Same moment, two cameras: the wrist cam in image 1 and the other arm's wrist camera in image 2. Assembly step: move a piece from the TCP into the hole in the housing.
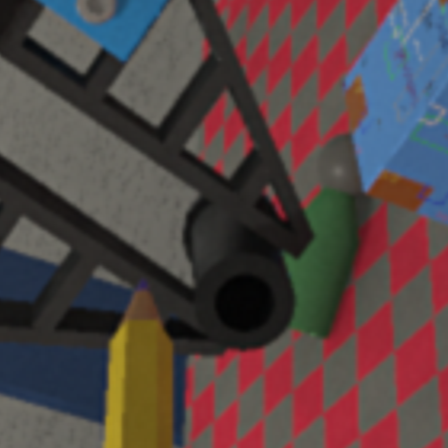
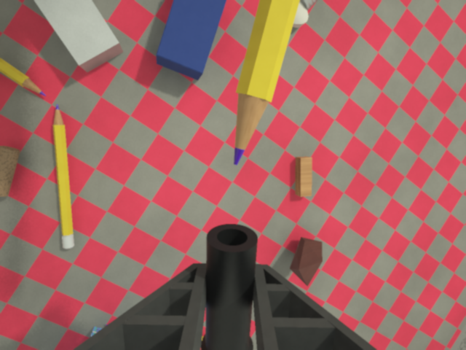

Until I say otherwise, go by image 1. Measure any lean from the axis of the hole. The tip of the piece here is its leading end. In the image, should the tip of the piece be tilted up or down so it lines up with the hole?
down

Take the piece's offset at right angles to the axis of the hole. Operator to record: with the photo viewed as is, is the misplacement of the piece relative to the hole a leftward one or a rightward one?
Leftward

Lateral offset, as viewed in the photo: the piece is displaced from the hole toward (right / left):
Left

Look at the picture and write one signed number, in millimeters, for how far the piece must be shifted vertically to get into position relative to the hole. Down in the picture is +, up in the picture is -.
+11 mm

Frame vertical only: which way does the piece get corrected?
Toward the bottom
